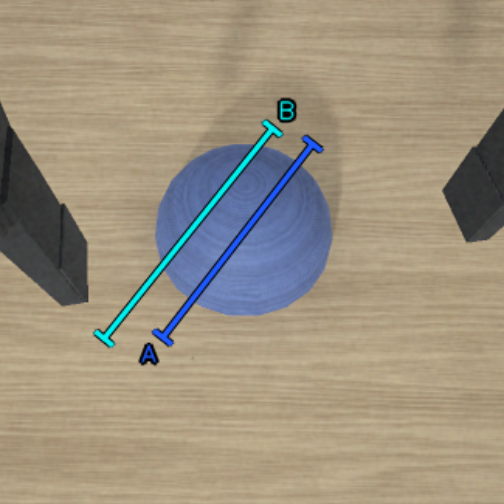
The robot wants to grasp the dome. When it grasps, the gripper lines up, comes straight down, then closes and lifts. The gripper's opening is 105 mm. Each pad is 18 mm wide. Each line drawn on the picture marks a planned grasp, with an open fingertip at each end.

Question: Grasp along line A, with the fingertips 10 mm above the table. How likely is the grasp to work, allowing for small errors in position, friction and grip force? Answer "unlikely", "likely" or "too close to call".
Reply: likely
